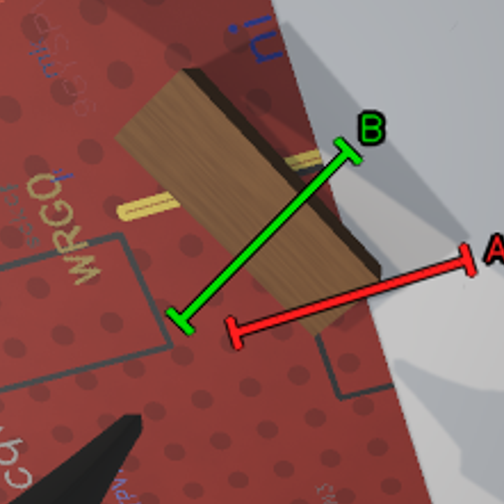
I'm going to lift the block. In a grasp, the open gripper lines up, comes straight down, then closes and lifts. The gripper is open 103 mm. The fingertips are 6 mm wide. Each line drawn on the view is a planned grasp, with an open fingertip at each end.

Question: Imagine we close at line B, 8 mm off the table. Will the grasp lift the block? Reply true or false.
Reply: true
